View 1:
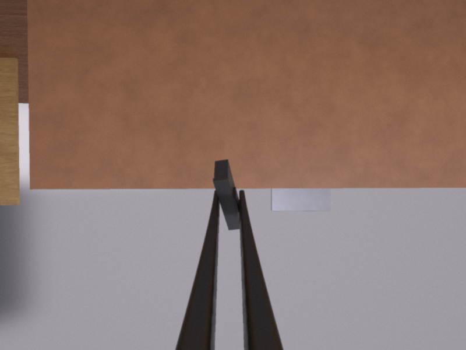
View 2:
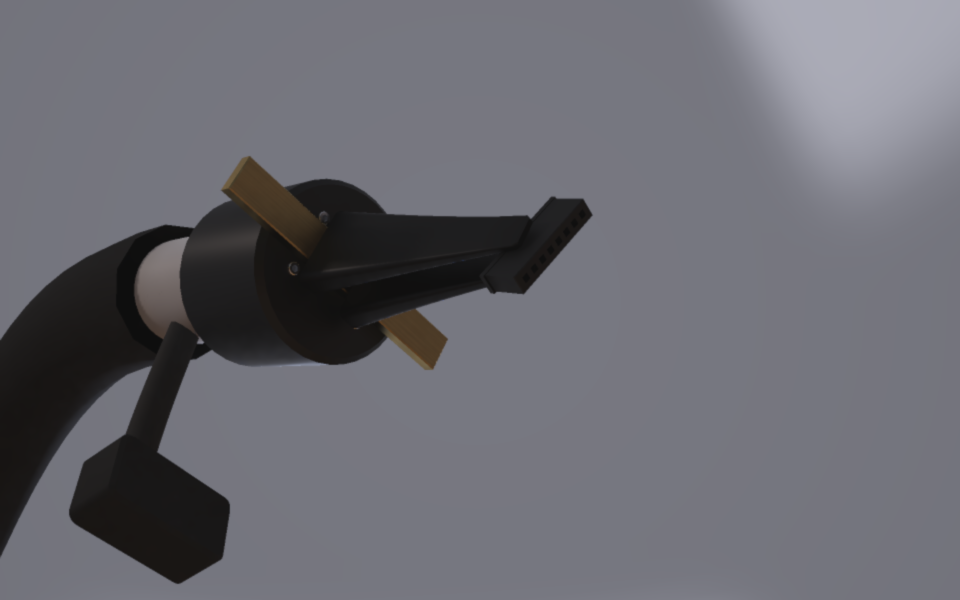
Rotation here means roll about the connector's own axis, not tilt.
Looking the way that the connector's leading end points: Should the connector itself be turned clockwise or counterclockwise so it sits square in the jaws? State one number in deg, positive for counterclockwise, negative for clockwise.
-11.0

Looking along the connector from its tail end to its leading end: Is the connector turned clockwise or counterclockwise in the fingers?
Counterclockwise

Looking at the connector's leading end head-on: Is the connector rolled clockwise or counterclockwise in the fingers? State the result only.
Clockwise

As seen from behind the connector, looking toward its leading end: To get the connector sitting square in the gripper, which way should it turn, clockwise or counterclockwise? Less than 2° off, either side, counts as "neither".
Clockwise
